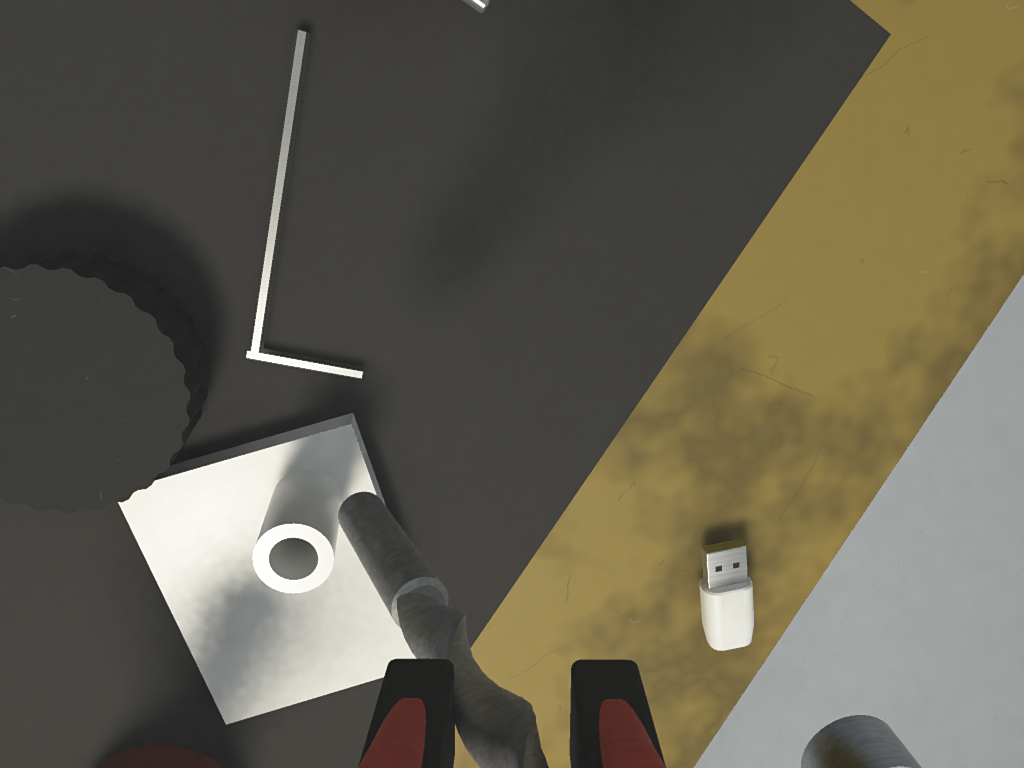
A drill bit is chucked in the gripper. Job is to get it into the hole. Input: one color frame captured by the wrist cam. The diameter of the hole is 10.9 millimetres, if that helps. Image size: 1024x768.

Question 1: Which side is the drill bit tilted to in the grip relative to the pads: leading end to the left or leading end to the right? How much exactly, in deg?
24° left

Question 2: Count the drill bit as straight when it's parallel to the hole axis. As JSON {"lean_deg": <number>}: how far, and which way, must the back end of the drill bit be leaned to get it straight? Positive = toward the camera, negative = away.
{"lean_deg": -8}

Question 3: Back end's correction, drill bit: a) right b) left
b

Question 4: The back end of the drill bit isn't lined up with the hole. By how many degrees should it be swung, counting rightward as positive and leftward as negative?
-15°

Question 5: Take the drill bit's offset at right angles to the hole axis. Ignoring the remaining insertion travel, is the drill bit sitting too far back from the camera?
No.

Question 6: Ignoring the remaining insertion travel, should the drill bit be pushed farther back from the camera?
Yes.

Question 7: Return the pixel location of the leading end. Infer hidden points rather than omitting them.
[360, 512]

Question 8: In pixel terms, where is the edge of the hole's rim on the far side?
[290, 579]

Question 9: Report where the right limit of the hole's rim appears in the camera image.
[318, 562]

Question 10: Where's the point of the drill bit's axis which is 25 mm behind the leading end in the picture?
[395, 565]

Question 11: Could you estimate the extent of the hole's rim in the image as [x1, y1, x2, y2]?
[268, 537, 318, 580]

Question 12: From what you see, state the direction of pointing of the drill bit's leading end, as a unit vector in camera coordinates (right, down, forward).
[-0.40, -0.23, 0.89]

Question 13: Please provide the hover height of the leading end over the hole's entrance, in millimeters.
19

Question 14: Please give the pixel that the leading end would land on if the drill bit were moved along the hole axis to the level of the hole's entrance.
[364, 472]

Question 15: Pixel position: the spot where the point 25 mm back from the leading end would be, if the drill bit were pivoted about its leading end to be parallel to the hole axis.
[353, 581]
